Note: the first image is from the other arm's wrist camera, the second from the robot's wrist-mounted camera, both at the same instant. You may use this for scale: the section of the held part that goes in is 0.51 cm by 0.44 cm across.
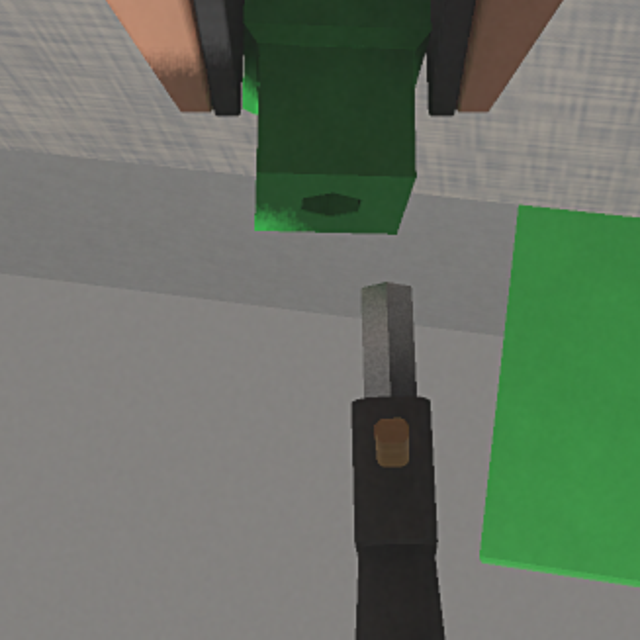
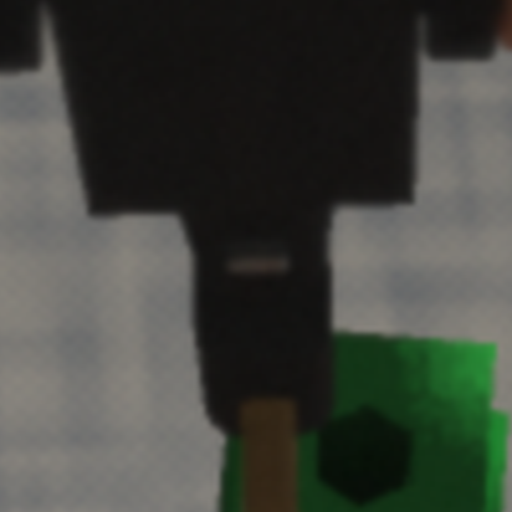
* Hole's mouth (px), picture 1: (330, 205)
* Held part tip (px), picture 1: (386, 291)
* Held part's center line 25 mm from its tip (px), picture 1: (398, 589)
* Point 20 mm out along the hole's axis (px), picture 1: (329, 429)
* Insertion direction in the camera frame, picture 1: [0.00, -0.92, 0.39]
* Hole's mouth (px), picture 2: (363, 455)
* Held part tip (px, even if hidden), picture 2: (272, 383)
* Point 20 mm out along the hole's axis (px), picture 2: (372, 307)
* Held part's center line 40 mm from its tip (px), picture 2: (247, 54)
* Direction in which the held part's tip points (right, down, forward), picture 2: [0.02, 0.37, 0.93]
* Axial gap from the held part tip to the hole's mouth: 7.7 mm
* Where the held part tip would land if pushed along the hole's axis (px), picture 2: (272, 437)
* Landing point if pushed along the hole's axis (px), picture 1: (385, 209)
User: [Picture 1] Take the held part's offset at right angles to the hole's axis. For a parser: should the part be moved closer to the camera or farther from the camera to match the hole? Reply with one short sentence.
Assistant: It should be moved closer to the camera.
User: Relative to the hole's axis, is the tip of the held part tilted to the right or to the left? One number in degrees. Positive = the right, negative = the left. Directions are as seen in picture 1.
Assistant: -1.4
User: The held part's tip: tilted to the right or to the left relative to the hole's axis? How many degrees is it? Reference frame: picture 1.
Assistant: Left, 1.4°
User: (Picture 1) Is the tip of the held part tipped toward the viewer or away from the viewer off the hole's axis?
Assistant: Away
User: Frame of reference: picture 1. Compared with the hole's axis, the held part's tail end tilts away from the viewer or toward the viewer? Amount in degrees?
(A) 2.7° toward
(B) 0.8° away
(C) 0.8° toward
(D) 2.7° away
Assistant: A
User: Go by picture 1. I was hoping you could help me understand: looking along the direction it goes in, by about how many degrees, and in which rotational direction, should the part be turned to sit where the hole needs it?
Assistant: 6.9° clockwise
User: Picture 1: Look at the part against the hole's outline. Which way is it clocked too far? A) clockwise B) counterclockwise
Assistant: B
